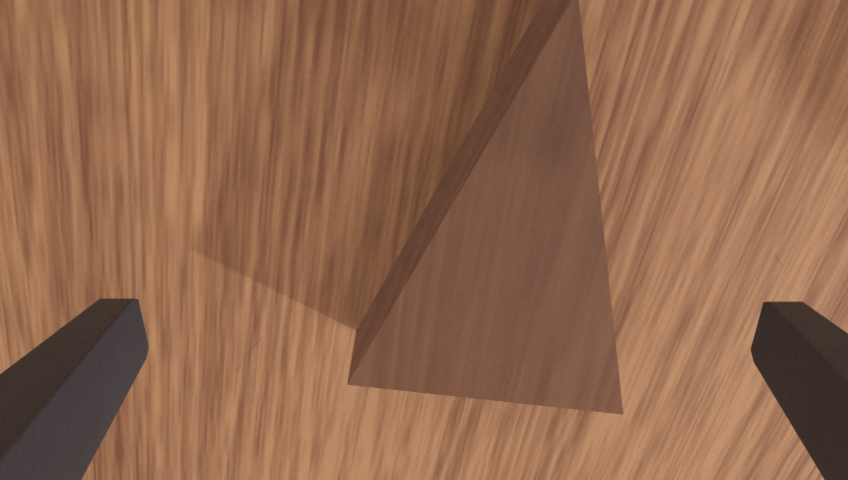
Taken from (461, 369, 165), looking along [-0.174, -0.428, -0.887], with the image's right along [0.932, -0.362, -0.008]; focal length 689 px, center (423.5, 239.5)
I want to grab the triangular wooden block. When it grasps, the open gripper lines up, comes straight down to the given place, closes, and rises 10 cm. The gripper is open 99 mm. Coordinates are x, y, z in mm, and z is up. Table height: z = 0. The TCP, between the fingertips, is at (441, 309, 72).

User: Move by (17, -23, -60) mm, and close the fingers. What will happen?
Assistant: It's held firmly, and lifts cleanly.
